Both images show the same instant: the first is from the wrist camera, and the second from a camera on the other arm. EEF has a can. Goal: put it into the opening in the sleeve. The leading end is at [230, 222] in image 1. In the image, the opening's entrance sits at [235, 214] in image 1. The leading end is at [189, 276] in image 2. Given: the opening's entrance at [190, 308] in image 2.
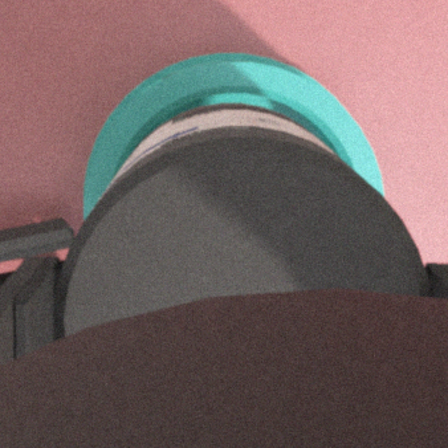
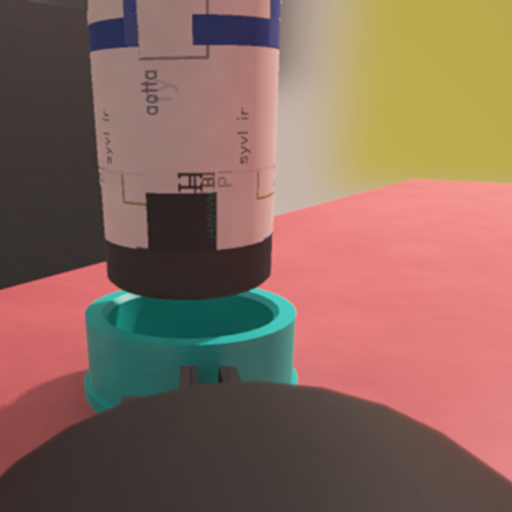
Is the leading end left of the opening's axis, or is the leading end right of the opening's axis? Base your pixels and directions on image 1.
left
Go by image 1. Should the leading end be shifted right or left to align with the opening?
right
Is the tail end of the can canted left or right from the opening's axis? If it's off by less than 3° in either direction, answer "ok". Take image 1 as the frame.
ok
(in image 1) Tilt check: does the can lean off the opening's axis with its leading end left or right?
right
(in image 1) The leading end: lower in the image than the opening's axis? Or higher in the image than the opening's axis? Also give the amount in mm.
0.0 mm
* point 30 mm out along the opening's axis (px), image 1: [242, 233]
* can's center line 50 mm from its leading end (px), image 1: [235, 258]
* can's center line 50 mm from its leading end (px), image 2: [186, 131]
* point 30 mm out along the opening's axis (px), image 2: [189, 228]
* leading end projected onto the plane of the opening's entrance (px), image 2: [189, 309]
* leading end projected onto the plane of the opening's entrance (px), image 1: [228, 214]
